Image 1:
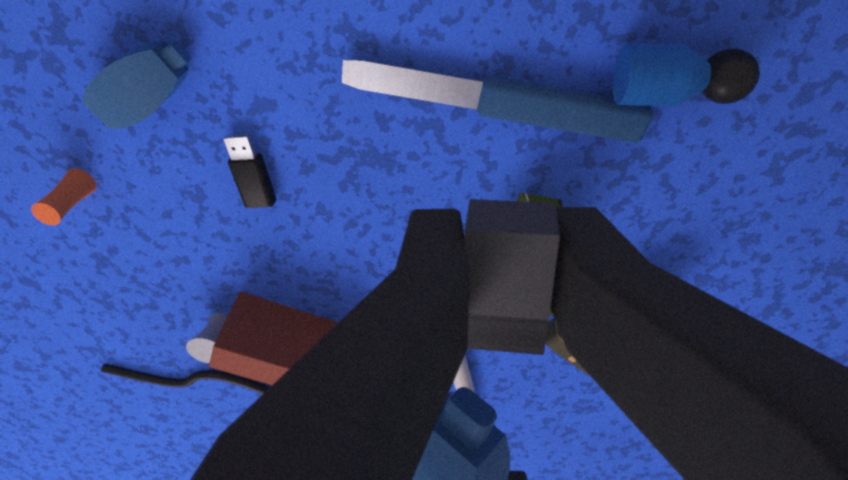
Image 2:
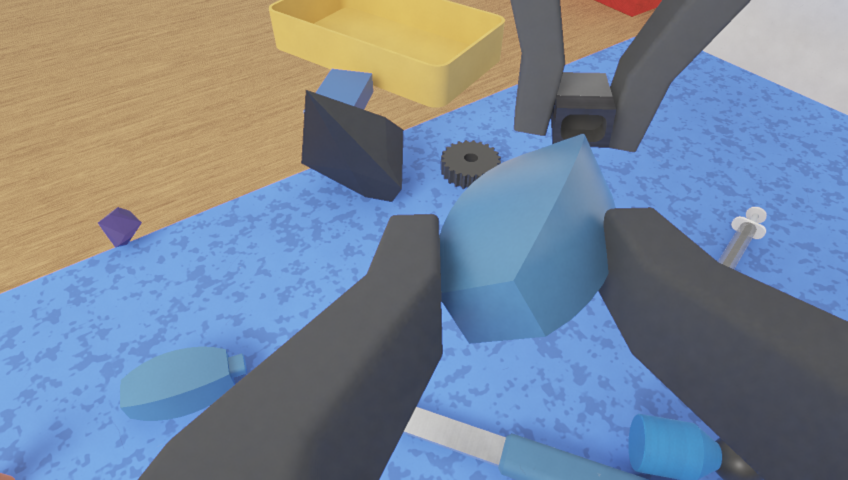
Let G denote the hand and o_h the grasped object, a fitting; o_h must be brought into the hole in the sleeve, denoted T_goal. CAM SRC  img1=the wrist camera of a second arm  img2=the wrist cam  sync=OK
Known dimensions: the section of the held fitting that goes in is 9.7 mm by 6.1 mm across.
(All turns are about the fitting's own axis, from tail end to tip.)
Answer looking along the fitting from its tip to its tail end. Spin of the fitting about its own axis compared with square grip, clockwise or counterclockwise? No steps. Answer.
clockwise

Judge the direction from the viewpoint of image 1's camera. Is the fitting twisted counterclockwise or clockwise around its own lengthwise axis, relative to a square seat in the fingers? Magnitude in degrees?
31 deg clockwise

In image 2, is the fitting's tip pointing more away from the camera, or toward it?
away
